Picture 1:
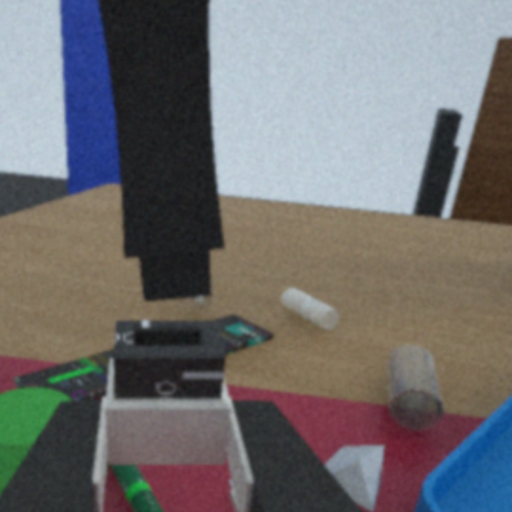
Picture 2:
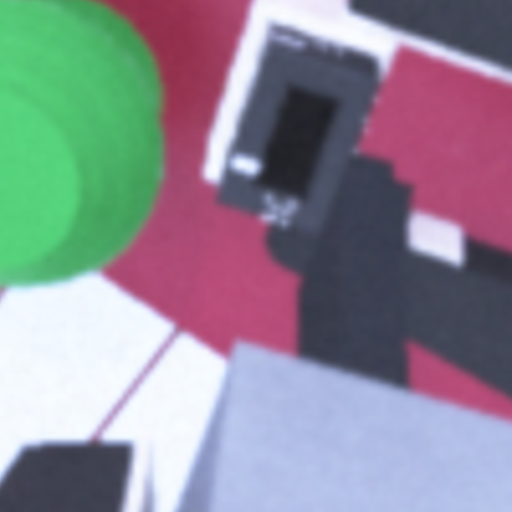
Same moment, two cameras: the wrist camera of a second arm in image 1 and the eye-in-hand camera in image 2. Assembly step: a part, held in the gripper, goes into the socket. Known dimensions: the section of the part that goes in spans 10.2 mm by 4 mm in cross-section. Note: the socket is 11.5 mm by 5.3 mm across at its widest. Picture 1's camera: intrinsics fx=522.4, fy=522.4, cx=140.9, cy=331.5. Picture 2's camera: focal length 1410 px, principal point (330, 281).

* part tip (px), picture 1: (176, 293)
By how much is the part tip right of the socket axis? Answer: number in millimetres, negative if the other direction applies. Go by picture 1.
1.2
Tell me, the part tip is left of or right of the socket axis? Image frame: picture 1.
right
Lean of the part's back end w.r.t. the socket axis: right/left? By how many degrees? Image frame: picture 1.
left, 6 degrees
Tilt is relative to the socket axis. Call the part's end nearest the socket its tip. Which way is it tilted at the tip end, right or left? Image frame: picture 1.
right
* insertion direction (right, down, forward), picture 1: [0.00, 0.86, 0.52]
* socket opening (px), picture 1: (167, 336)
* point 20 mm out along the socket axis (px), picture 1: (171, 225)
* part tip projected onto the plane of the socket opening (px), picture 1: (174, 355)
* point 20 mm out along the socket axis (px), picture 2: (294, 223)
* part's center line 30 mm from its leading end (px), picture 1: (159, 76)
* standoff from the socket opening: 11.4 mm
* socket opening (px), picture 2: (297, 144)
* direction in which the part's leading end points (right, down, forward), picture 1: [0.11, 0.85, 0.51]
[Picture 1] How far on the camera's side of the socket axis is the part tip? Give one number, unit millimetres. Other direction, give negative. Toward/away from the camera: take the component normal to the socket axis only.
5.8
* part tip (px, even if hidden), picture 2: (355, 197)
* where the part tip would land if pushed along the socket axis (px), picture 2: (353, 154)
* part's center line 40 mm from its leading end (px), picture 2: (345, 460)
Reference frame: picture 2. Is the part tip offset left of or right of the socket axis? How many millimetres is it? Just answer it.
right, 5.8 mm
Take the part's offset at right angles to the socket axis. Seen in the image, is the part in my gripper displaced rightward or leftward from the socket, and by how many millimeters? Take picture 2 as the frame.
Rightward, 5.8 mm
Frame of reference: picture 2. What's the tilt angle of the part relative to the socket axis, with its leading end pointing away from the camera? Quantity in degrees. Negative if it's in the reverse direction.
-6
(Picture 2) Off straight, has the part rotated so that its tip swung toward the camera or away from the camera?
Toward the camera
